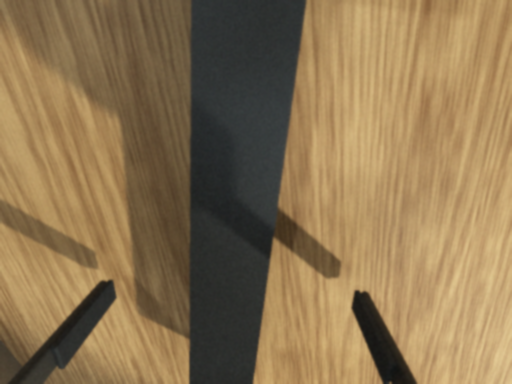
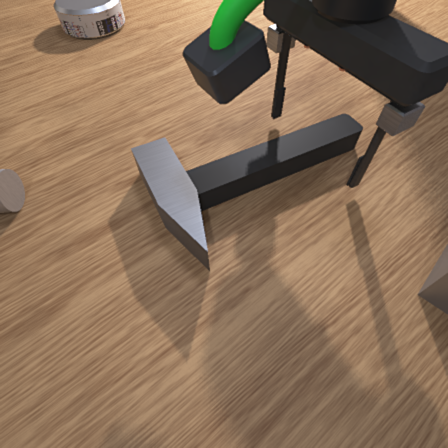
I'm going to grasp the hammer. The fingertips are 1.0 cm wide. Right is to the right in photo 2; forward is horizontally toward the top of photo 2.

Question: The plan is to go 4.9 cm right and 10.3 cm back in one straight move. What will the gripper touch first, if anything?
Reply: The hammer
